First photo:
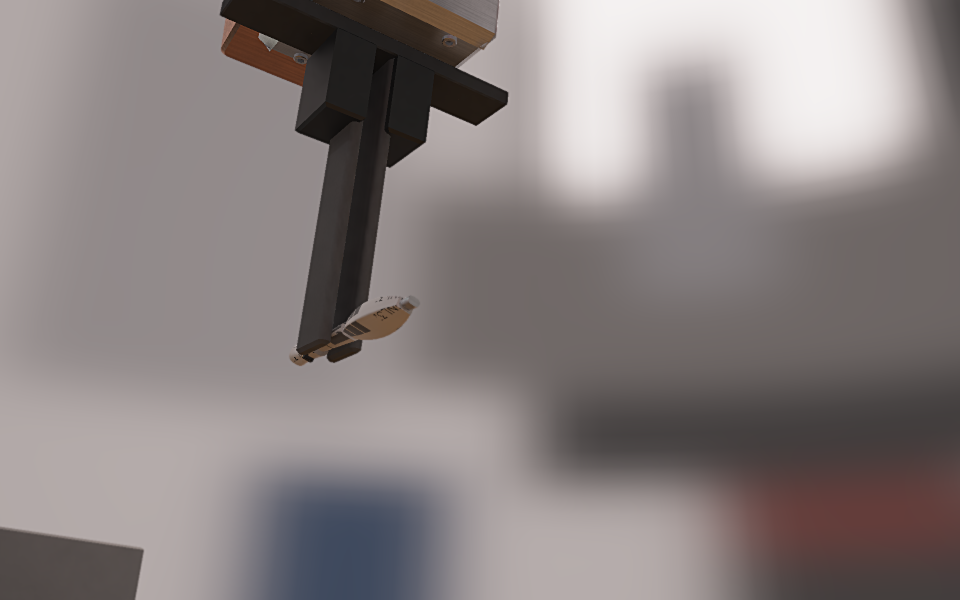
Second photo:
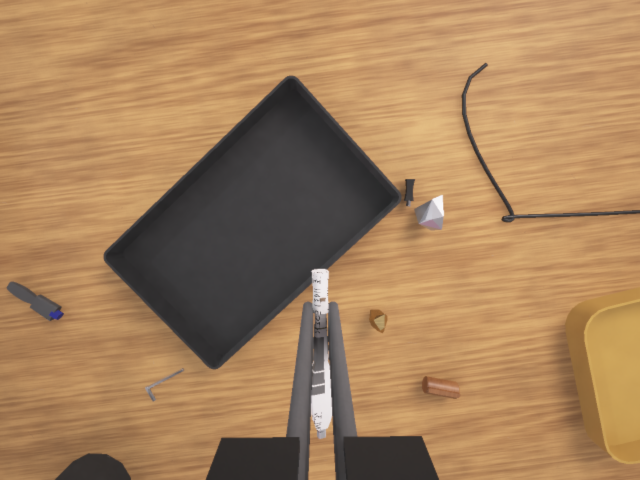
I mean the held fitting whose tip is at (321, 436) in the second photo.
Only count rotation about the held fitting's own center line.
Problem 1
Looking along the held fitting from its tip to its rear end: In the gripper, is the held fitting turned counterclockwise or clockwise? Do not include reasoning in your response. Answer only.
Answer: Clockwise
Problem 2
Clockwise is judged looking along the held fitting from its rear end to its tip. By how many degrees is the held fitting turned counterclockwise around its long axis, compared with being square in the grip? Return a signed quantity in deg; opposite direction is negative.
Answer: 17
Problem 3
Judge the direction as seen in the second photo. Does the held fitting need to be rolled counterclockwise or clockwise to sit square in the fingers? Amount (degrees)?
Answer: Clockwise, 17°
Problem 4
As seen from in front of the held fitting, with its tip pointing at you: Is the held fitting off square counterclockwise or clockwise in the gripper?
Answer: Clockwise
